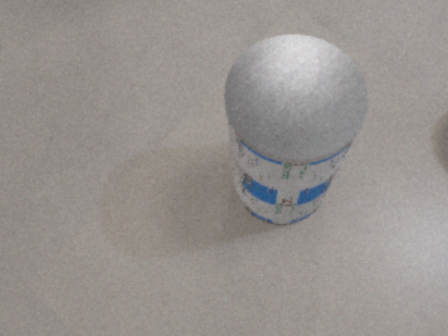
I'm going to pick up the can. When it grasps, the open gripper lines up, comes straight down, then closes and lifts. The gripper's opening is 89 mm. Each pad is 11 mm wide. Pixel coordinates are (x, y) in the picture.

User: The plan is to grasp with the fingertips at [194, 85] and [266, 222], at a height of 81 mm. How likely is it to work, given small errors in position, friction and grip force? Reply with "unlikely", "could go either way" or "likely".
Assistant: unlikely
